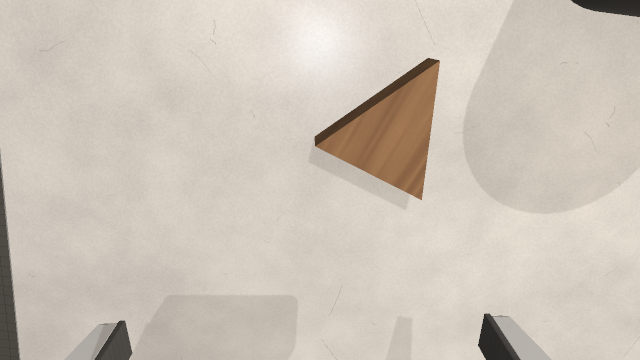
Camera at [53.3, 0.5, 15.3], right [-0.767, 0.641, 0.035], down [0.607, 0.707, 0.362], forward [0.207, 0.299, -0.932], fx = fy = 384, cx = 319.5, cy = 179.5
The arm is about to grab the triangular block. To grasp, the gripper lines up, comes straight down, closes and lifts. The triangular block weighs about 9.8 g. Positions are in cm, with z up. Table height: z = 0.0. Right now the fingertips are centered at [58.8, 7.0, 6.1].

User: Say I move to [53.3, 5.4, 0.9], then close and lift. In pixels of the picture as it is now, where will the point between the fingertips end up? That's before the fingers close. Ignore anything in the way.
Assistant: [387, 135]

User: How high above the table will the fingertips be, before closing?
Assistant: 0.9 cm

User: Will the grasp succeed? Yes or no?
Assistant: Yes

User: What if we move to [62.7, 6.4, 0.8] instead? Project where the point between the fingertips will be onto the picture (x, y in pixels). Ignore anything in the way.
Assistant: [232, 283]

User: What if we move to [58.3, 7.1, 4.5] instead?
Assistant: [321, 293]

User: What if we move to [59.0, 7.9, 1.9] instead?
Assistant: [317, 272]
